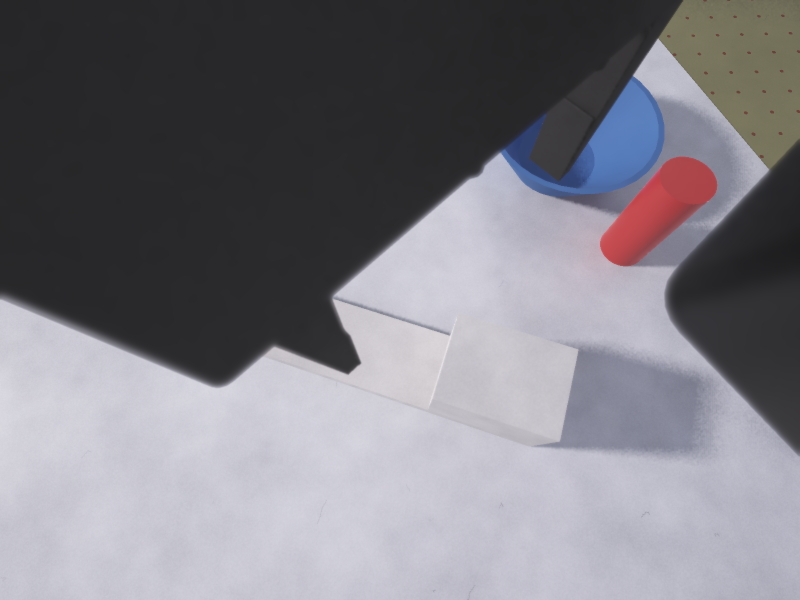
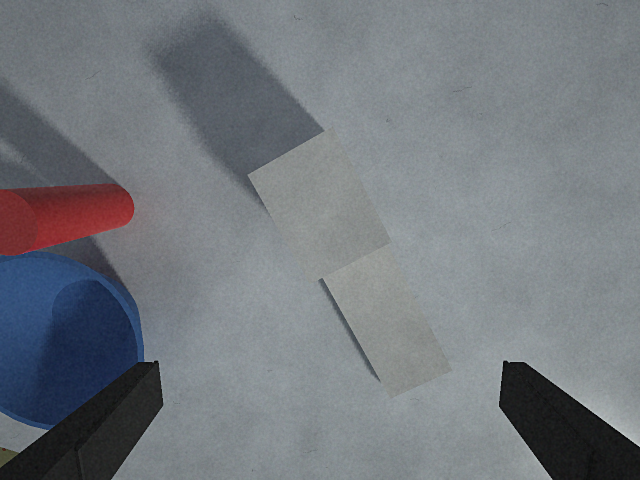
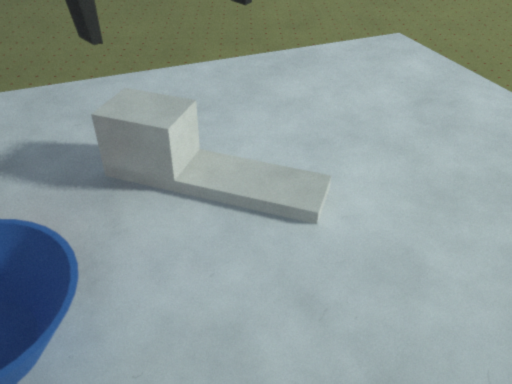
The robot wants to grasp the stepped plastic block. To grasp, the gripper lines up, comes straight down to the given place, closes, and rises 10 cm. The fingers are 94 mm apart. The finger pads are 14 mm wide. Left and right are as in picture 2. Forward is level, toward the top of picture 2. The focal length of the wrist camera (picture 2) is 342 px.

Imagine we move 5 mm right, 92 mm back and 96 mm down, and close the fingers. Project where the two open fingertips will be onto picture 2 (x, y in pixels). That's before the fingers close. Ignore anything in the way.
(258, 423) and (413, 424)

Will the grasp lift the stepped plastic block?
No.

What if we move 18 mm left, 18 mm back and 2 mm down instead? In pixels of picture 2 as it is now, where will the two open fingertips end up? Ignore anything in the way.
(110, 433) and (427, 434)

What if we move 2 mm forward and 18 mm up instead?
(122, 423) and (542, 424)

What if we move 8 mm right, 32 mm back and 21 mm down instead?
(220, 427) and (484, 428)

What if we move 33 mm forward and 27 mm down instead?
(190, 248) and (470, 246)
